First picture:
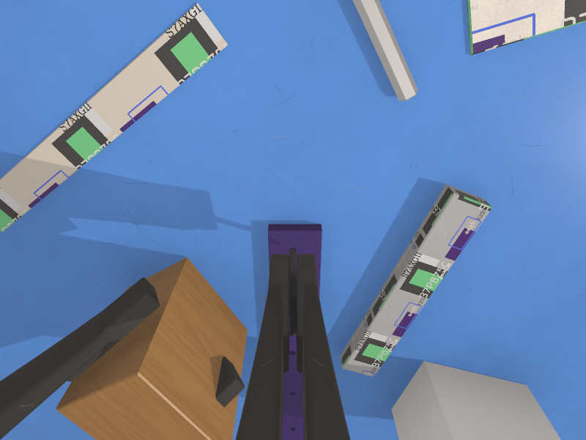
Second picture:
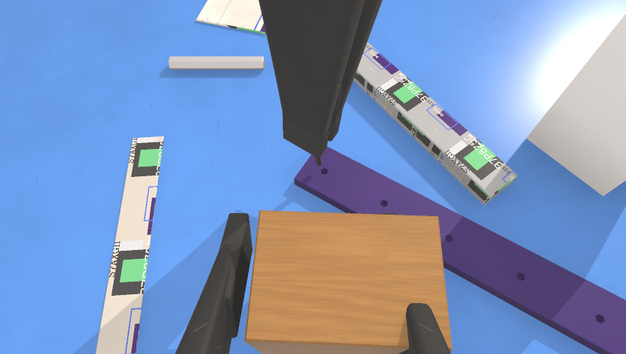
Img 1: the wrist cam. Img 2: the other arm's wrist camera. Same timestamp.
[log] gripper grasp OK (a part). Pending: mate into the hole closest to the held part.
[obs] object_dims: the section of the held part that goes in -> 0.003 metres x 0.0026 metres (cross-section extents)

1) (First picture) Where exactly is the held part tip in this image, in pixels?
[292, 251]

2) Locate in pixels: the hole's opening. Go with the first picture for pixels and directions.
[292, 251]

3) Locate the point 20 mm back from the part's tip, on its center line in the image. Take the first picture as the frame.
[292, 271]

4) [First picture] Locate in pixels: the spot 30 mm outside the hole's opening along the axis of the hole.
[292, 290]

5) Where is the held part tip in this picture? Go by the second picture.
[319, 163]

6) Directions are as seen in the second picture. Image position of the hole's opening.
[324, 171]

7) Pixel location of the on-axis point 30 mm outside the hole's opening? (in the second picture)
[324, 139]

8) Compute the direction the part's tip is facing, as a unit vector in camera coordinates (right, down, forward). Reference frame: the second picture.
[0.14, 0.53, 0.84]

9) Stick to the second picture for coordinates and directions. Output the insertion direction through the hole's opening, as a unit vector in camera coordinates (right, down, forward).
[0.02, 0.47, 0.88]

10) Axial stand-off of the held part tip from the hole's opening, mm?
5 mm

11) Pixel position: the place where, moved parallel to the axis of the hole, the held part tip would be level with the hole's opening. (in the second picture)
[319, 168]

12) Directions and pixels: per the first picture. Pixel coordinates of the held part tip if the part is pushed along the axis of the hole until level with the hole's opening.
[292, 245]

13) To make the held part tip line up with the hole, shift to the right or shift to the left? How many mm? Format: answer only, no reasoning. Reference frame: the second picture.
Right, 3 mm

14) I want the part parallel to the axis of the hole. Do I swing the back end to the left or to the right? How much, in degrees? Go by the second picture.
Can't tell exactly from this view: probably between 2 degrees left and 32 degrees right. A closer look or another angle would help.

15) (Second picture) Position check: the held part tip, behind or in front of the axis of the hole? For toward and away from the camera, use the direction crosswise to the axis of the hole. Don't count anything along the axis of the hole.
Behind

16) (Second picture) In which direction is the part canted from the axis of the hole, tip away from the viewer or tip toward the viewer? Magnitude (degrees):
Unclear from this view: probably between 23 degrees toward and 10 degrees away. I'd look again from closer, or from another side.

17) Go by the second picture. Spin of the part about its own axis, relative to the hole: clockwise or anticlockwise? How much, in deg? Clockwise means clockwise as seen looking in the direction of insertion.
Hard to tell from this view: probably between 28 degrees clockwise and 12 degrees anticlockwise. A closer look or another angle would help.

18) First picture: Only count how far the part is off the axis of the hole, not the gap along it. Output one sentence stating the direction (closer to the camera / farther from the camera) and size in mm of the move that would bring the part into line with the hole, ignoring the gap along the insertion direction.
Move it 3 mm farther from the camera.

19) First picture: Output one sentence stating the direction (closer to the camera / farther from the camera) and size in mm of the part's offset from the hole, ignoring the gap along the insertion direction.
The part is 3 mm closer to the camera.
